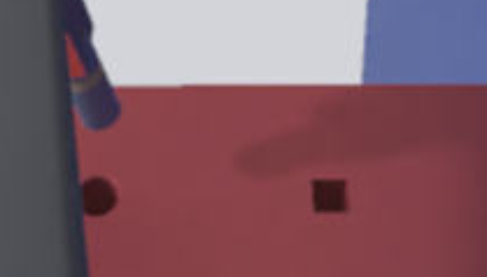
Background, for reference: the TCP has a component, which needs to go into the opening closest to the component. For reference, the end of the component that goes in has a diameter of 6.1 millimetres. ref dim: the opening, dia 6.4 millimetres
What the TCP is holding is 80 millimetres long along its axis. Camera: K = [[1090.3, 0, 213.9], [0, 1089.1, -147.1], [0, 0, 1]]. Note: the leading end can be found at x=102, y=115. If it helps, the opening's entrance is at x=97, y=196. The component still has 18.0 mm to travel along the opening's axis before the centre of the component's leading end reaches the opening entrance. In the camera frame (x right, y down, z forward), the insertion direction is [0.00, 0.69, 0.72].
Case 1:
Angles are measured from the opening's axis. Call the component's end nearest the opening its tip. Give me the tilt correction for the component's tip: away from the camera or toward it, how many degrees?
Away from the camera, 16°

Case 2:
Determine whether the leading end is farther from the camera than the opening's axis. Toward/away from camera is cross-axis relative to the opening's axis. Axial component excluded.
yes

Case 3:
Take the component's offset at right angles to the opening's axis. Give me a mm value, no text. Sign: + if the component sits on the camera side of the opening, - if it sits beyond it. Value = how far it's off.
-3

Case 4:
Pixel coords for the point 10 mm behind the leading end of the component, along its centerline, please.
x=79, y=66

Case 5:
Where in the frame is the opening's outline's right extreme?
x=118, y=191

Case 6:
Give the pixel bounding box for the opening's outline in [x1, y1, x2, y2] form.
[76, 176, 118, 215]

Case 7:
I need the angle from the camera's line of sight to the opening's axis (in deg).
27°

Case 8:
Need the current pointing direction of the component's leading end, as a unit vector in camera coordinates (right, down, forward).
[0.26, 0.81, 0.53]

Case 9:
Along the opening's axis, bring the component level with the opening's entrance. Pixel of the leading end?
x=111, y=175
